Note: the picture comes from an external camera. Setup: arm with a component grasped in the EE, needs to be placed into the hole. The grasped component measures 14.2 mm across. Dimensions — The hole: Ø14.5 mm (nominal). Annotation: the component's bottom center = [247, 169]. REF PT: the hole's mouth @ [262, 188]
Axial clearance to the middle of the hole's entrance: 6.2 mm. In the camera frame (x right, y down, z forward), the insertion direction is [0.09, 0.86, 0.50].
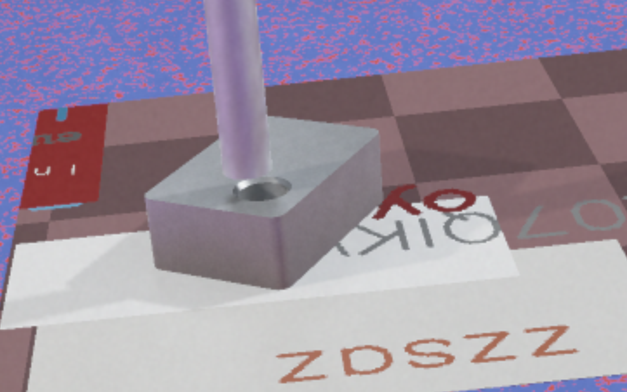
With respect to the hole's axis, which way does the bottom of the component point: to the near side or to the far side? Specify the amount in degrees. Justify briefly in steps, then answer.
Bottom at [247, 169]
30 mm back along its center line: [236, 69]
If it were straight, that would be at [236, 69]
The difference has a component of 0.0 px to the near side
At about 1.23 px/mm, that's 0.0 / 1.23 = 0.0 mm
Its top leans asin(0.0 / 30) = 0° that way
=> 0°
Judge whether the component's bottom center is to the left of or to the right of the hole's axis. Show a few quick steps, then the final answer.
Bottom at [247, 169], hole at [262, 188]
Gap along the axis ≈ 6.2 mm
Pushed straight in, it lands at [249, 189]
Its miss has a component of 12.8 px left
Scale that way ≈ 3.48 px/mm
Offset = 12.8 / 3.48 = 3.7 mm
=> left
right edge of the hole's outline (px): [287, 186]
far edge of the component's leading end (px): [246, 160]
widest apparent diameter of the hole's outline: 50 px
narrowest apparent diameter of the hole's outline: 20 px
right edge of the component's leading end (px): [272, 167]
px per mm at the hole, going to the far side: 1.4
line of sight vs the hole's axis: 66°
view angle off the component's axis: 67°
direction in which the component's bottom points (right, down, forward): [0.09, 0.86, 0.50]
